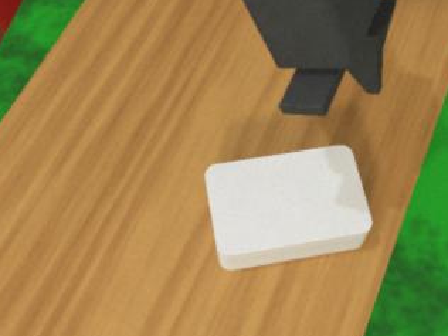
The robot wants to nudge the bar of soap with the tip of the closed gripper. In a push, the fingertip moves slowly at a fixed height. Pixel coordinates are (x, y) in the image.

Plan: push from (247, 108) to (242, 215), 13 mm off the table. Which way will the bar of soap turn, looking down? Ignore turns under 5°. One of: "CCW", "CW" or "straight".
CCW
